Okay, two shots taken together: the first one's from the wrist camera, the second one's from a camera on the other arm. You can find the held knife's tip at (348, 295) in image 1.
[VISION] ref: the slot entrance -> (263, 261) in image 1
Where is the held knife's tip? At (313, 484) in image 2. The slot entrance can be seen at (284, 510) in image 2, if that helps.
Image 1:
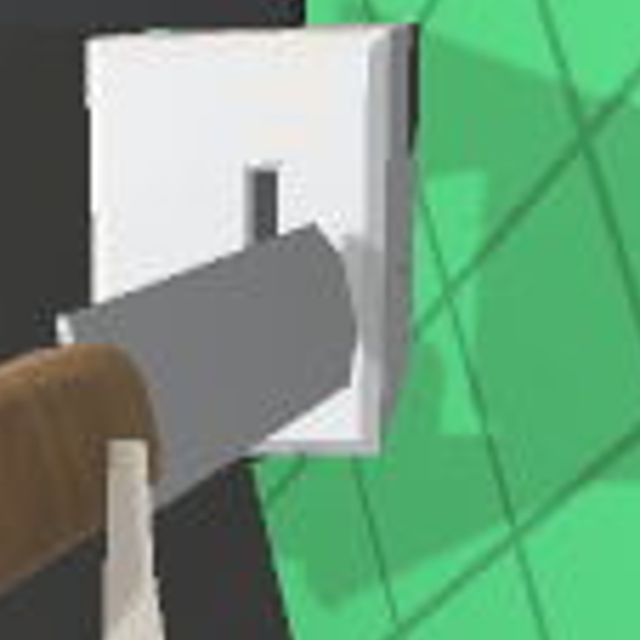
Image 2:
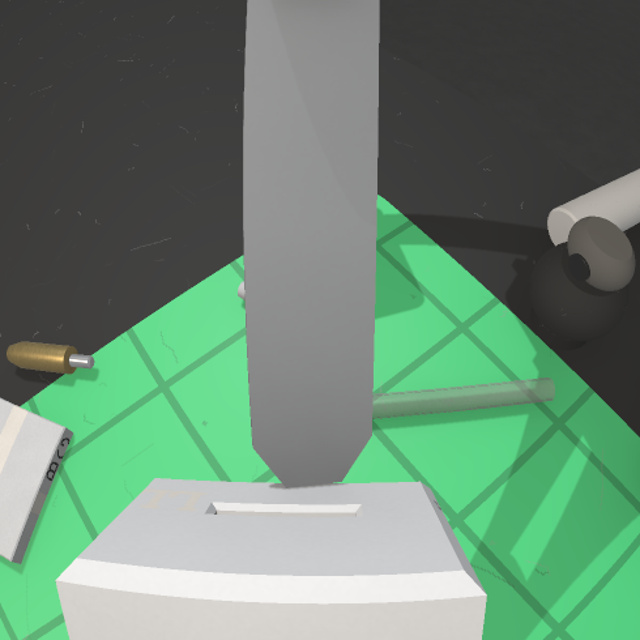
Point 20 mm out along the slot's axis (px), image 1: (239, 285)
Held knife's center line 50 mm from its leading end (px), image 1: (195, 373)
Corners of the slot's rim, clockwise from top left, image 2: (216, 504), (355, 506), (356, 514), (212, 511)
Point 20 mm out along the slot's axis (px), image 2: (280, 374)
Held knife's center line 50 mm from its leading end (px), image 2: (311, 161)
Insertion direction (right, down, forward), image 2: [0.00, 1.00, 0.04]
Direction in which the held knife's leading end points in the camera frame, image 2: [-0.01, 0.97, 0.24]
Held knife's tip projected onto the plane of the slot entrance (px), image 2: (314, 486)
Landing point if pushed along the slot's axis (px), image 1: (348, 295)
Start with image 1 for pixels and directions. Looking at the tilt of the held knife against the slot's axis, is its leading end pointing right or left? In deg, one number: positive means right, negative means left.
+12
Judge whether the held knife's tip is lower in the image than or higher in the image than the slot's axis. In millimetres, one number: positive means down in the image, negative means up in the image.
+3.6
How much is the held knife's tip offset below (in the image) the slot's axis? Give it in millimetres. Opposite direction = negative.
+3.6
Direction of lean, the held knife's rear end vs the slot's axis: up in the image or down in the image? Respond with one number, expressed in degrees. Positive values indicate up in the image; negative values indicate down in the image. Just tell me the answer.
-1
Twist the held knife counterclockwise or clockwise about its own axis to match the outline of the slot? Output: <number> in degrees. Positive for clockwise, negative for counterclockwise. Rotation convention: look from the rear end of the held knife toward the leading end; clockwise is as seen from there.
+14
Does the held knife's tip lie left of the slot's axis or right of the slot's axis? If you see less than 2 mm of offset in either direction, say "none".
Right
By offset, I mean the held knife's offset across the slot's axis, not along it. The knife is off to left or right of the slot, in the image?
Right
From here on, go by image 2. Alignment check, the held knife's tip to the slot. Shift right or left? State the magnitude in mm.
Left, 4.7 mm
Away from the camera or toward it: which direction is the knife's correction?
Toward the camera.
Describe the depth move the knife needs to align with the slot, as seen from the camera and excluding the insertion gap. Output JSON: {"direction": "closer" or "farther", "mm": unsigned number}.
{"direction": "closer", "mm": 10.0}
